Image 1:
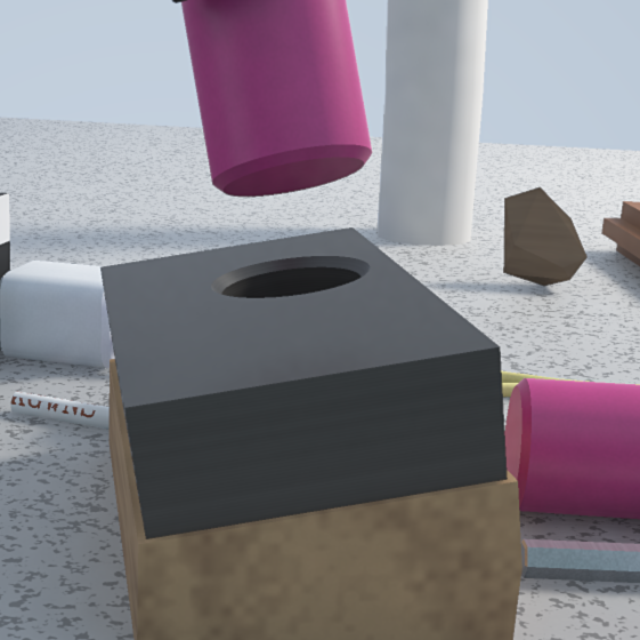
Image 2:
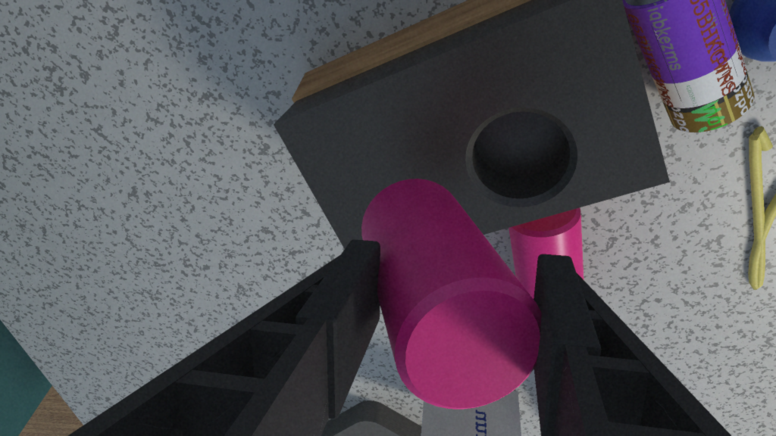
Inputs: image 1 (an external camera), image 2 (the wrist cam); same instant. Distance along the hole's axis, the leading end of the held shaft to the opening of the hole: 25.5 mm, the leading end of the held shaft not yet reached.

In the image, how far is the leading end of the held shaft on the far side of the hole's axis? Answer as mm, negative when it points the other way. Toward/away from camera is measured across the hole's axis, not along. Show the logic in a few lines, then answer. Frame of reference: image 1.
Image 1: tip at (293, 178), hole at (289, 275)
Image 2: tip at (411, 225), hole at (520, 159)
Let g be the gap along the axis, d the offset away from image 1's camera, and s the offset to the right in image 1
s ≈ 2.7 mm
In image 1 it looks 17.3 mm out along the axis: 0.97 g + 0.23 d = 17.3
In image 2 it looks -31.1 mm across the axis (right is positive): 0.99 d + 0.13 s = -31.1
Solving: g = 25.4 mm, d = -31.8 mm
Answer: -31.8
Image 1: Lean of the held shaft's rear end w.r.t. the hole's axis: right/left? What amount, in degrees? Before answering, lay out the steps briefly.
Tip at (293, 178)
30 mm back along its center line: (265, 14)
If it were straight, that would be at (274, 3)
The difference has a component of 10.7 px left
At about 5.71 px/mm, that's 10.7 / 5.71 = 1.9 mm
Its rear end leans asin(1.9 / 30) = 4° that way, so its tip points right
Answer: 4 degrees left
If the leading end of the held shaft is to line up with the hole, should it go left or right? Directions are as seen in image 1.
left
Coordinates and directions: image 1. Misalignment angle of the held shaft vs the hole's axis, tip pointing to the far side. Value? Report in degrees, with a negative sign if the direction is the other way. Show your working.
If it were straight, the held shaft would be seen about 81° from end-on
It's seen about 102° from end-on
Its rear end leans 102 - 81 = 21° to the far side, so its tip points to the near side
Answer: -21
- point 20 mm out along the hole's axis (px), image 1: (279, 180)
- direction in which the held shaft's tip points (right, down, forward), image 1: [0.17, 0.99, -0.02]
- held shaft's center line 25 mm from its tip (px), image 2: (430, 263)
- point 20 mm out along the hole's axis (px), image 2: (521, 190)
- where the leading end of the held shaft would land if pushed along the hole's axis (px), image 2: (423, 184)
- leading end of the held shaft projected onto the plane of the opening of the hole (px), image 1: (307, 314)
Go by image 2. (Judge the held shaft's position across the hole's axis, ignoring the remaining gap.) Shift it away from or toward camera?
Toward
